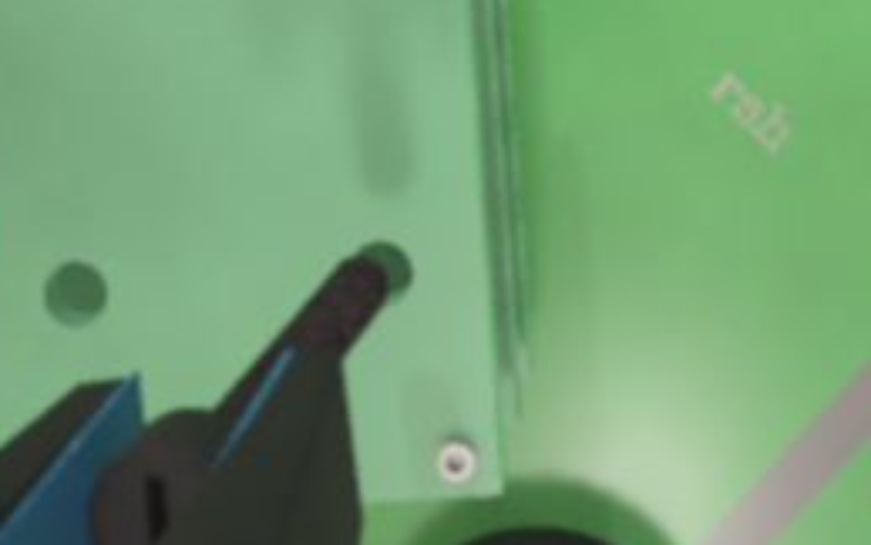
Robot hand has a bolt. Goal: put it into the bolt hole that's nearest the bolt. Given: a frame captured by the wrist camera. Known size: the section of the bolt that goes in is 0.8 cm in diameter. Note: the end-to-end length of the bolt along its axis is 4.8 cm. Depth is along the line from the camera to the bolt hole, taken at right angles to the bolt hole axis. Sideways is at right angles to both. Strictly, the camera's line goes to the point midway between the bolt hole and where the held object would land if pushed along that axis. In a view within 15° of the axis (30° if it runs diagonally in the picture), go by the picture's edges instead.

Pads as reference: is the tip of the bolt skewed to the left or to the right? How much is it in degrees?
7° right
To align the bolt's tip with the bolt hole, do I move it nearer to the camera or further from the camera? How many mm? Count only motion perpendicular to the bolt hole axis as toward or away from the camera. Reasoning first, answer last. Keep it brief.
Tip at (362, 283), bolt hole at (380, 274)
Gap along the axis ≈ 12.9 mm
Pushed straight in, it lands at (387, 240)
Its miss has a component of 32.9 px nearer to the camera
Scale that way ≈ 7.42 px/mm
Offset = 32.9 / 7.42 = 4.4 mm
Final answer: 4.4 mm further
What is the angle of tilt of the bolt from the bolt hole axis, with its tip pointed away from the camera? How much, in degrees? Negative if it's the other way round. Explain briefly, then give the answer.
If it were straight, the bolt would be seen about 28° from end-on
It's seen about 32° from end-on
Its rear end leans 32 - 28 = 4° further from the camera, so its tip points nearer to the camera
Final answer: -4
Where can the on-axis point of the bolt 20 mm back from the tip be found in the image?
(293, 368)
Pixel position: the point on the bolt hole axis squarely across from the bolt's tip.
(355, 320)
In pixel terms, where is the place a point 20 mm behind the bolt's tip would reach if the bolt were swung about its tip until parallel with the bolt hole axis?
(315, 366)
